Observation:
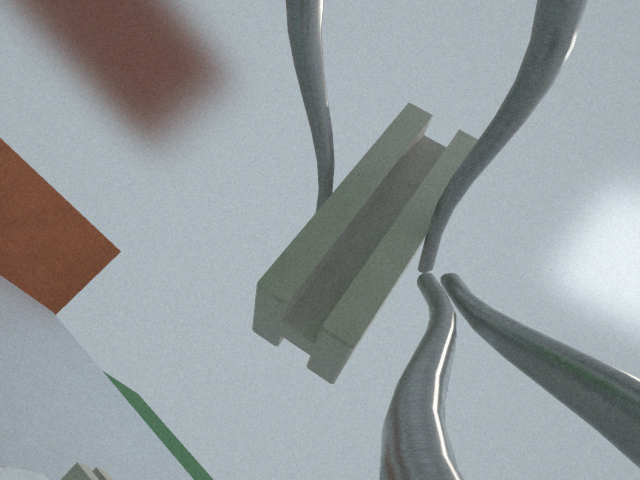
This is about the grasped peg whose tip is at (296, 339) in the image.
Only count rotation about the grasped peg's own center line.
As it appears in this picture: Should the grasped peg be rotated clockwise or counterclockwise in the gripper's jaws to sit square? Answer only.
Counterclockwise
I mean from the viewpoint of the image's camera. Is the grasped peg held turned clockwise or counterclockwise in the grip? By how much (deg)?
17° clockwise
